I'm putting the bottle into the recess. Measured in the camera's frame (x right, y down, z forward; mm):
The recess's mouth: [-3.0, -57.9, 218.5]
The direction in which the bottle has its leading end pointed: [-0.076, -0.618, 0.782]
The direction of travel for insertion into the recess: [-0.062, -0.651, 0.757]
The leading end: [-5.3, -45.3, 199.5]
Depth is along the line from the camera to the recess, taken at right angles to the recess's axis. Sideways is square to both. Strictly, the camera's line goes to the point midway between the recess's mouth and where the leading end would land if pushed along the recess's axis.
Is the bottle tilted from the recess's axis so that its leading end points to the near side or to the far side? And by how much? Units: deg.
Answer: far side, 2.3°

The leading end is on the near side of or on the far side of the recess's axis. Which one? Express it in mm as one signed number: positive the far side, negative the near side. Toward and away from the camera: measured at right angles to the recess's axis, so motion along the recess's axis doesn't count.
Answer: -3.1

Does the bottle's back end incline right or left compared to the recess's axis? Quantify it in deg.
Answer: right, 1.0°

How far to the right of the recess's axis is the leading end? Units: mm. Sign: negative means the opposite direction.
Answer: -3.5
